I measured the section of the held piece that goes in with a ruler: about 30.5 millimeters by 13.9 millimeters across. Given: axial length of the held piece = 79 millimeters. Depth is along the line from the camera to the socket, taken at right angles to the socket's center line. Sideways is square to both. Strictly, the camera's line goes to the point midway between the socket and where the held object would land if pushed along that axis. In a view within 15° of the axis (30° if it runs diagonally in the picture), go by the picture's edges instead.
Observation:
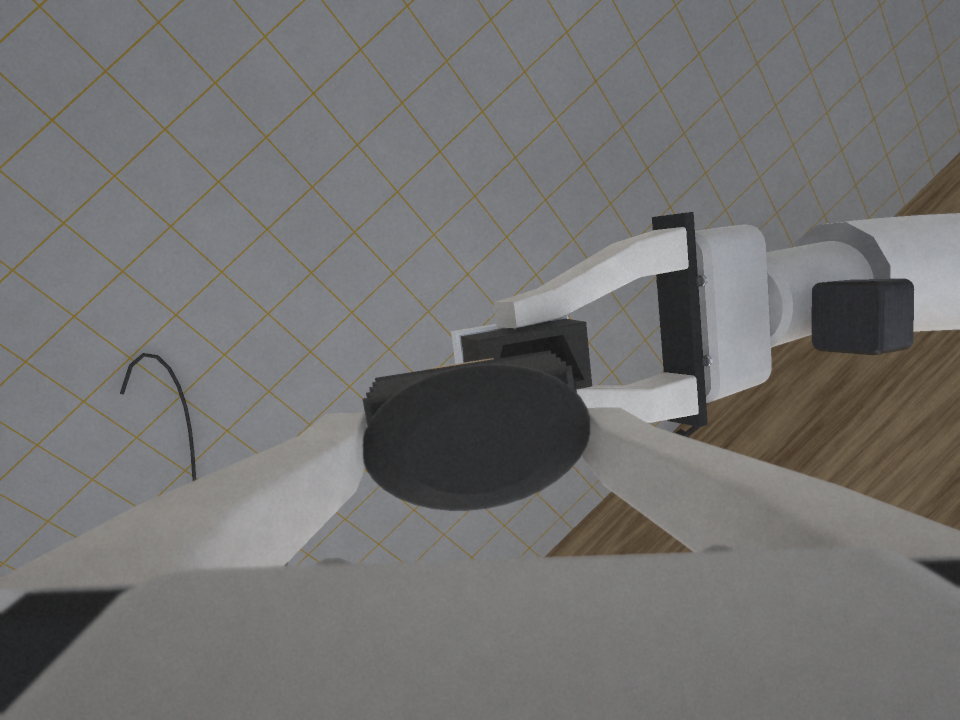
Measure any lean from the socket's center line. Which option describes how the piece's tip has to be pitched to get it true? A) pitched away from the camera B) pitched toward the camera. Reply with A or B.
B

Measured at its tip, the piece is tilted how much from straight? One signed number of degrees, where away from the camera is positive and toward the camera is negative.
+14°

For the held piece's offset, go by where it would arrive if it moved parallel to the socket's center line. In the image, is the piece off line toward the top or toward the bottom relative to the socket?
Toward the bottom

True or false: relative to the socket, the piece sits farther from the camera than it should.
False

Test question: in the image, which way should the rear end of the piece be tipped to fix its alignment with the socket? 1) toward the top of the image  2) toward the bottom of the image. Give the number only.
1

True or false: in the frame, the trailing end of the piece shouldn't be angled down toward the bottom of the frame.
True
